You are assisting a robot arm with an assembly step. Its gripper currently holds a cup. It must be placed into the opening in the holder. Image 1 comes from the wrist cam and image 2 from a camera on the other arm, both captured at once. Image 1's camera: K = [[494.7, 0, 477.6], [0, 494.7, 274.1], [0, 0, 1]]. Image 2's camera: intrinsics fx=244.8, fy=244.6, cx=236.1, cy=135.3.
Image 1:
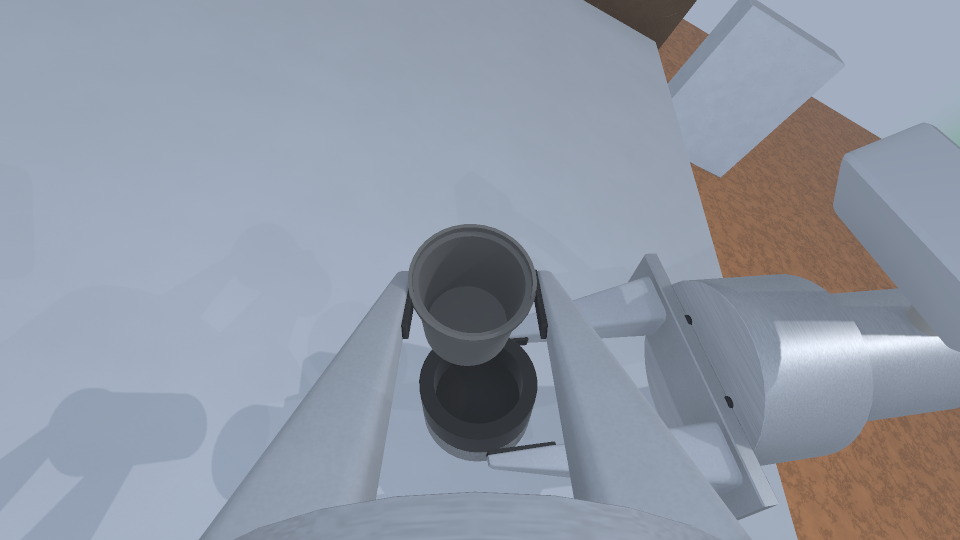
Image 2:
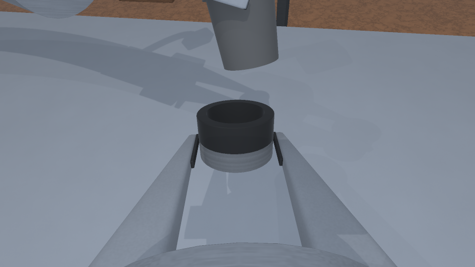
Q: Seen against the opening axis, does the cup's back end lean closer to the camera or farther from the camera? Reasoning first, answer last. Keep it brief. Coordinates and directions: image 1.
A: Leading end at (467, 323)
30 mm back along its center line: (472, 280)
If it were straight, that would be at (467, 262)
The difference has a component of 16.2 px closer to the camera
At about 3.2 px/mm, that's 16.2 / 3.2 = 5.1 mm
Its back end leans asin(5.1 / 30) = 10° that way, so its leading end points farther from the camera
So: Closer

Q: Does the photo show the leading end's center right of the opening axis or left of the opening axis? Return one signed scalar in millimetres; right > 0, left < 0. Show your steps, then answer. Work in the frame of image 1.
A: Leading end at (467, 323), opening at (478, 379)
Gap along the axis ≈ 23.7 mm
Pushed straight in, it lands at (466, 359)
Its miss has a component of 12.3 px left
Scale that way ≈ 2.98 px/mm
Offset = 12.3 / 2.98 = 4.1 mm
So: -4.1

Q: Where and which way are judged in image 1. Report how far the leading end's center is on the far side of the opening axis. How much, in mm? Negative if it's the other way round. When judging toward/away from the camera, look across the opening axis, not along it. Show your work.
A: Image 1: leading end at (467, 323), opening at (478, 379)
Image 2: leading end at (250, 62), opening at (235, 111)
Let g be the gap along the axis, d the offset away from image 1's camera, and s the offset to the right in image 1
s ≈ -4.1 mm
In image 1 it looks 16.4 mm out along the axis: 0.41 g + 0.91 d + 0.03 s = 16.4
In image 2 it looks 23.1 mm out along the axis: 0.93 g - 0.07 d - 0.35 s = 23.1
Solving: g = 23.9 mm, d = 7.4 mm
So: 7.4

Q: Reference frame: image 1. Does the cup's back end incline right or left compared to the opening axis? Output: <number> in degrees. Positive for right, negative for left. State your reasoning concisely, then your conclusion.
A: Leading end at (467, 323)
30 mm back along its center line: (472, 280)
If it were straight, that would be at (467, 262)
The difference has a component of 5.6 px right
At about 4.0 px/mm, that's 5.6 / 4.0 = 1.4 mm
Its back end leans asin(1.4 / 30) = 3° that way, so its leading end points left
So: 3
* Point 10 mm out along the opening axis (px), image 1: (479, 366)
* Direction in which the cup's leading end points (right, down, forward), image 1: [-0.06, 0.45, 0.89]
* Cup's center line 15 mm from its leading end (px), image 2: (245, 28)
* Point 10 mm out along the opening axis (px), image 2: (234, 92)
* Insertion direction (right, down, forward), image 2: [0.02, 0.89, 0.45]
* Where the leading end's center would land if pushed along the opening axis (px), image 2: (250, 109)
